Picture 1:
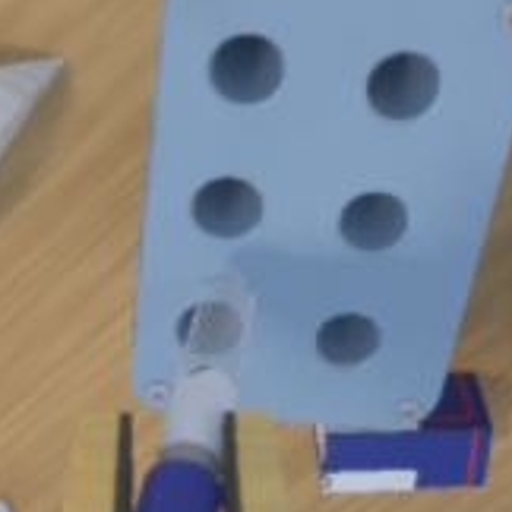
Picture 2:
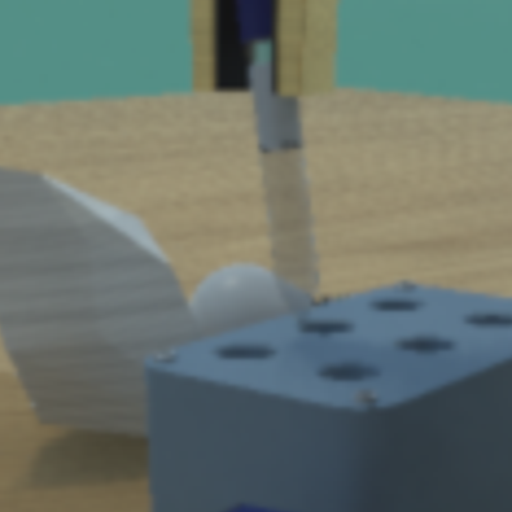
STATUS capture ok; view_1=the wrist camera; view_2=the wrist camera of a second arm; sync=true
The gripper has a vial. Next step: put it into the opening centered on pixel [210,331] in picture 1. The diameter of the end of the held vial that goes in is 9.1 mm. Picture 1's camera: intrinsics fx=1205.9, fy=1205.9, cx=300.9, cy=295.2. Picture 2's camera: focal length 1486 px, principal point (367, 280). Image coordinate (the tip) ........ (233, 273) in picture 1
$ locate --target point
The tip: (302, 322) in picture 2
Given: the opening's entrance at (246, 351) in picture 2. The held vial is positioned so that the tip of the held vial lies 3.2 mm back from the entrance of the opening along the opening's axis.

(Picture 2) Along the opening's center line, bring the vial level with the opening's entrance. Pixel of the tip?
(302, 337)
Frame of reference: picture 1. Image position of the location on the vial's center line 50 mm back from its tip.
(191, 452)
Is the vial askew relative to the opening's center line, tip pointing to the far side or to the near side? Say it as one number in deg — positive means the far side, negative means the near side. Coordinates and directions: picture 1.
4
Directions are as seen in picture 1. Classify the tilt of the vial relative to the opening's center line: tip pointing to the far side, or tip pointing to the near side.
Far side
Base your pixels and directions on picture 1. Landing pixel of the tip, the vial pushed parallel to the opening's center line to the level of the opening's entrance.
(232, 263)
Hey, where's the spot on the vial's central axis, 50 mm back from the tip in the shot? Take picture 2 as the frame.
(273, 80)
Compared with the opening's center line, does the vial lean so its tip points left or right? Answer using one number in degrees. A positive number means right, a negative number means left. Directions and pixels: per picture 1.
9
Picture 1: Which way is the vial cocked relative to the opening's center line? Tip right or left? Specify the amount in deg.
Right, 9°
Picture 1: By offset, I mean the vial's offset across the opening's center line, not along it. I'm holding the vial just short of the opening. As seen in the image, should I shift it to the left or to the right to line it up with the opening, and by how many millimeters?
To the left, 5 mm
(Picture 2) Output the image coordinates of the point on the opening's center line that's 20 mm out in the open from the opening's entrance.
(244, 252)
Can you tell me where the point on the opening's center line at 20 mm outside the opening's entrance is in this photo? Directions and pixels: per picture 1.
(213, 400)
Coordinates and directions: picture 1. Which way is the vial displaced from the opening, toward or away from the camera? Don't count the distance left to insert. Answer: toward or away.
toward
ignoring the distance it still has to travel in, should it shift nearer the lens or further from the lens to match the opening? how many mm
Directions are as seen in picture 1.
further from the lens, 15 mm
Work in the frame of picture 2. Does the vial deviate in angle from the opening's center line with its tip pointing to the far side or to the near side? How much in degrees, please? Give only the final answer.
Near side, 8°
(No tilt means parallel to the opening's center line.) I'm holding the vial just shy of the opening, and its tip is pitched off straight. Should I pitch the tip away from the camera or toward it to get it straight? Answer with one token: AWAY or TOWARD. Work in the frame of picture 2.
AWAY
